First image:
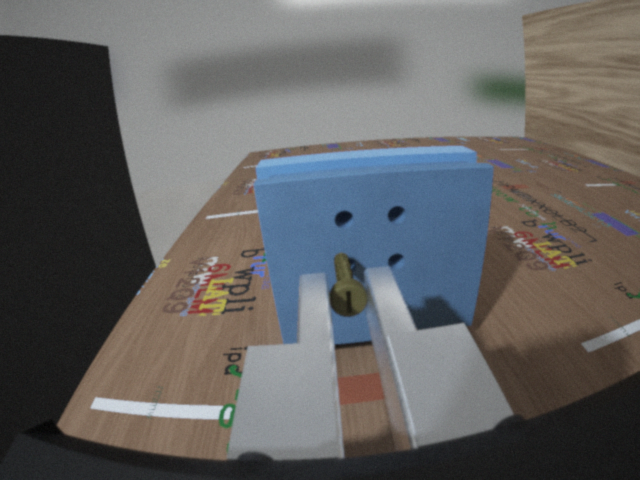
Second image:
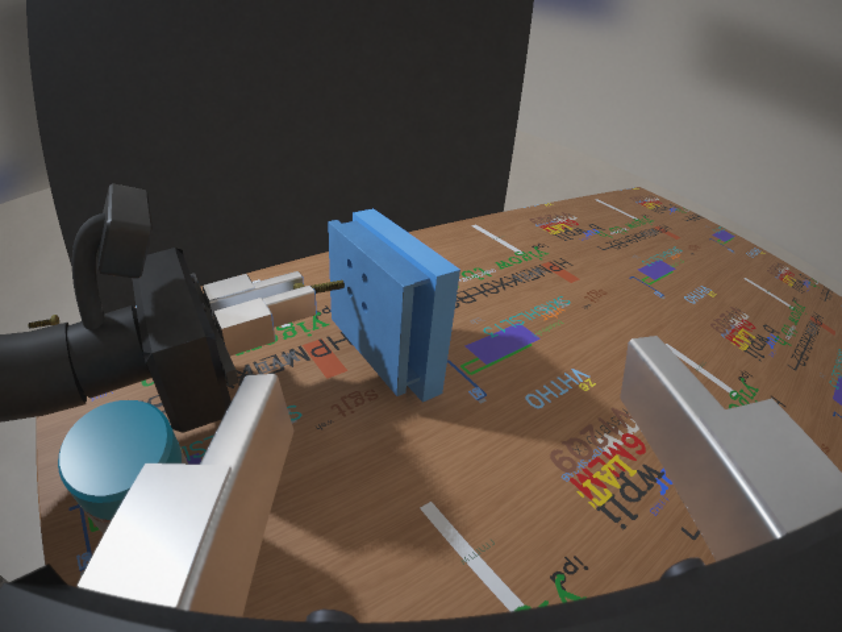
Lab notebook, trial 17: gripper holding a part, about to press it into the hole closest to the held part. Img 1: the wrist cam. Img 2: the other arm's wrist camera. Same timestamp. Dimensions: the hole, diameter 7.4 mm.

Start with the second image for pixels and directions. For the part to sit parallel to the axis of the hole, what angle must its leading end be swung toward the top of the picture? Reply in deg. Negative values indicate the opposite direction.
5
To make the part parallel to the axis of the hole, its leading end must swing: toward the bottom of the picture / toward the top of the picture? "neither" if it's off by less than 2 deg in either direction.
up
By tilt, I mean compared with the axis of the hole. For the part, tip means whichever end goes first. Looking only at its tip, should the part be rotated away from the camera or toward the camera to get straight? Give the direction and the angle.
Toward the camera, 3°
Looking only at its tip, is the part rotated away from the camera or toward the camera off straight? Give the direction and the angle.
Away from the camera, 3°
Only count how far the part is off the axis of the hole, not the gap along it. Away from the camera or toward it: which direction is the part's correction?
Away from the camera.
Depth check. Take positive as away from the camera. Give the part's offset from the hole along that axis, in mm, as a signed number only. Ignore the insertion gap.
-1.3
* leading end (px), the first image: [341, 259]
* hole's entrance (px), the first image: [347, 266]
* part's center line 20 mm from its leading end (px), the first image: [345, 282]
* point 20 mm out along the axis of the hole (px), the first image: [352, 294]
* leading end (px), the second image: [342, 284]
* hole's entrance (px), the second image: [349, 291]
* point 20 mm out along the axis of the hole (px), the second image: [322, 299]
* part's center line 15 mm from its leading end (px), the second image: [321, 288]
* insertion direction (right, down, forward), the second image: [0.82, -0.28, 0.50]
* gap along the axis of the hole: 3.9 mm
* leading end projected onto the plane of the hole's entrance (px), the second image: [348, 282]
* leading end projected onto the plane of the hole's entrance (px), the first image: [340, 254]
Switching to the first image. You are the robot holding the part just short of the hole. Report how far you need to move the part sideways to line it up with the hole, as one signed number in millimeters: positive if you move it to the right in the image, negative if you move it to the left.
+1.8 mm
